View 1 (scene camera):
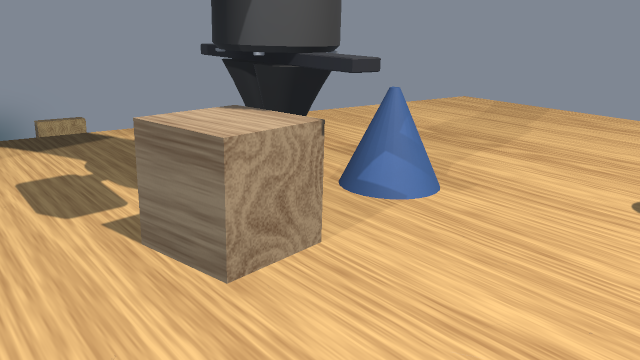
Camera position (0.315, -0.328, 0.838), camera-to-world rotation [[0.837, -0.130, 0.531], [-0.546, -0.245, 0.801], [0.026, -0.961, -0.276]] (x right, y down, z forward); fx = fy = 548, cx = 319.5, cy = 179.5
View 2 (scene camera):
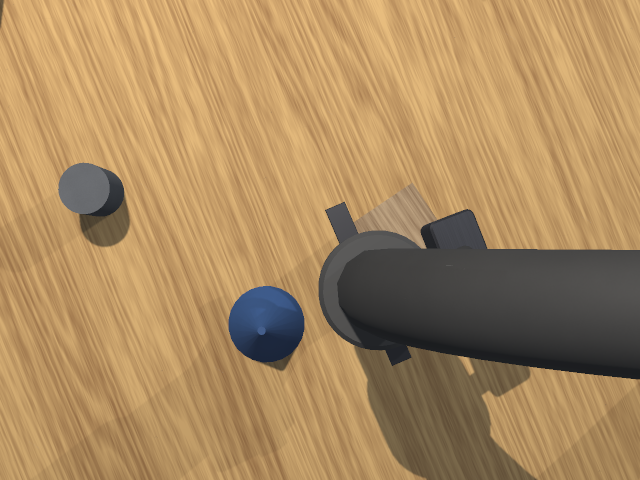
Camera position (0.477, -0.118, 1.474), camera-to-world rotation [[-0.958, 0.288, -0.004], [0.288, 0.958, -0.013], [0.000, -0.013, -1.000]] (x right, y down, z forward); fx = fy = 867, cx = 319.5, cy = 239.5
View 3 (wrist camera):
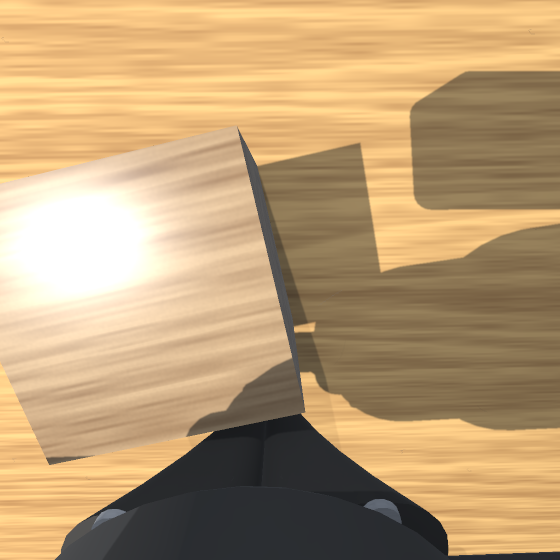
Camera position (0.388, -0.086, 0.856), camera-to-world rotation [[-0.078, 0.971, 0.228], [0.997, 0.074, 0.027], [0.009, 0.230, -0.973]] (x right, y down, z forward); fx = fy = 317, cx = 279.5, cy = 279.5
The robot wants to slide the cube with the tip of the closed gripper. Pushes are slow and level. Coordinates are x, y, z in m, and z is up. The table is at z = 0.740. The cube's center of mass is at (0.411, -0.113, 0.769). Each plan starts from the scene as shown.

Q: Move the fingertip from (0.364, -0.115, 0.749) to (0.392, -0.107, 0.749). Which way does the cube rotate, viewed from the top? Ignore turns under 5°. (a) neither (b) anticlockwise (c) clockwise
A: c

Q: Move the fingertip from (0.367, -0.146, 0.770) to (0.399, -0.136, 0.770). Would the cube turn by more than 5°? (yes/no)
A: yes

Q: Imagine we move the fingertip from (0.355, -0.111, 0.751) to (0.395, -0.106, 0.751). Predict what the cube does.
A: It slides, and turns clockwise by about 10° (seen from above).

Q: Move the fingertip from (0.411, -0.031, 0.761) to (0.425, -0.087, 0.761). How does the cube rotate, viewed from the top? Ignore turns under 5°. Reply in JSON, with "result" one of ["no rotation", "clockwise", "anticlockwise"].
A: {"result": "clockwise"}

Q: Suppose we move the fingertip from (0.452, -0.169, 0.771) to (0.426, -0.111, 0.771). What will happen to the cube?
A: It slides, and turns counterclockwise by about 30° (seen from above).
